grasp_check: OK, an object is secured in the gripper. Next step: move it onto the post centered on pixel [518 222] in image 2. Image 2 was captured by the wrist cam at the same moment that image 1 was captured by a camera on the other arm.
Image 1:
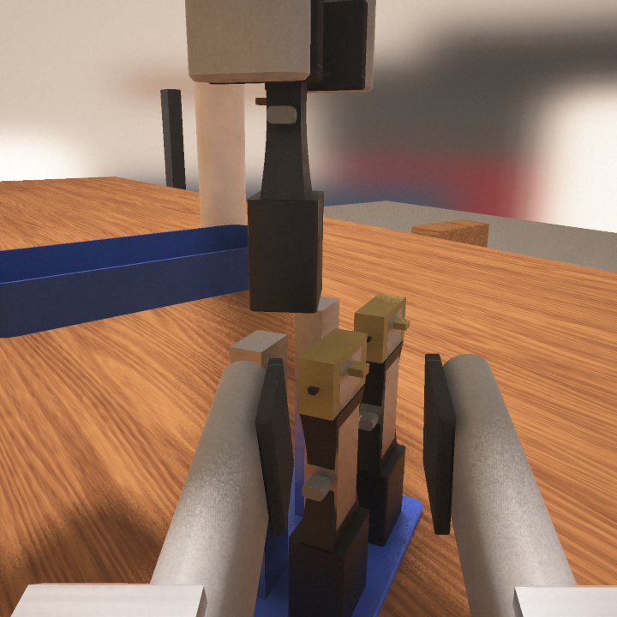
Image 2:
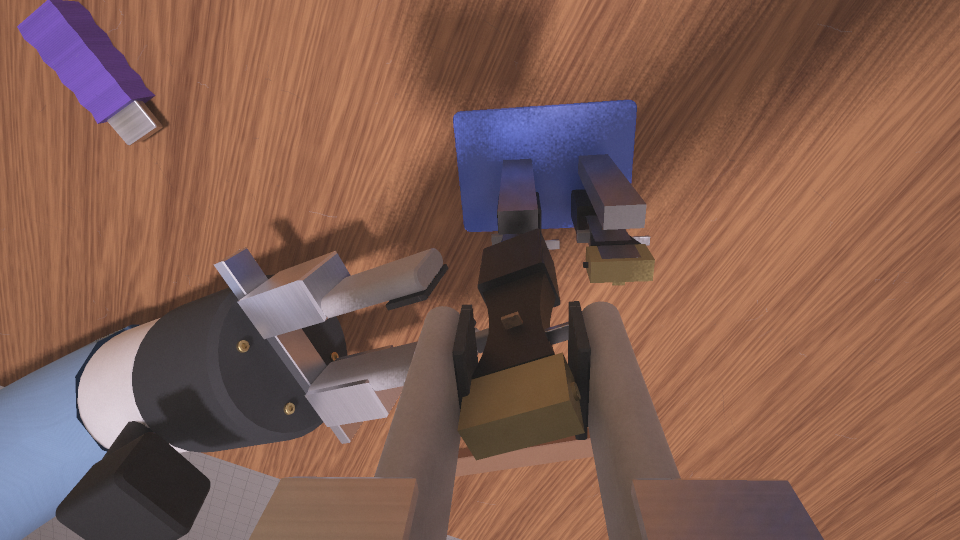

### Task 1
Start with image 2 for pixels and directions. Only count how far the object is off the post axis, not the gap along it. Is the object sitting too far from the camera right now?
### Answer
Yes
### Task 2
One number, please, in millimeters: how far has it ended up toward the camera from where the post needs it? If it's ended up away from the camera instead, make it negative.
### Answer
-7.7 mm
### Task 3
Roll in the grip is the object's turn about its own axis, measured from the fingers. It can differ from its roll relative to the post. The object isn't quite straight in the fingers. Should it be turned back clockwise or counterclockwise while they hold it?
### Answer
It should be turned back clockwise, 20 degrees.
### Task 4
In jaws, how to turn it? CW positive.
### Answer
+20°
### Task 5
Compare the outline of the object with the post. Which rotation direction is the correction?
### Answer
Clockwise
